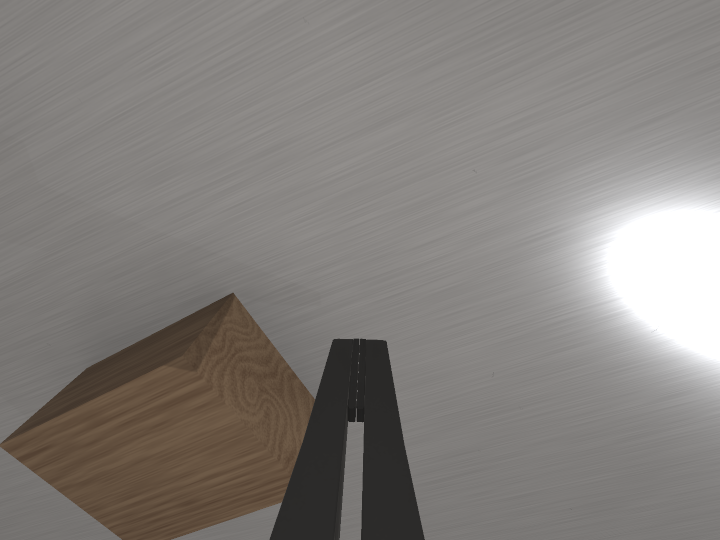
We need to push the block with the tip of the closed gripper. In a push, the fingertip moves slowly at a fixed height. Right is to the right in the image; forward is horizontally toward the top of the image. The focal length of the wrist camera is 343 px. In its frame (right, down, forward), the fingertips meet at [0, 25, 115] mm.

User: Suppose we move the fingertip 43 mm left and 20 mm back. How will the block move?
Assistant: It slides along with almost no turn.

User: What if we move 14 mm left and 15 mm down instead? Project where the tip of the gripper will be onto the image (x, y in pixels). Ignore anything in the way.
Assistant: [323, 320]
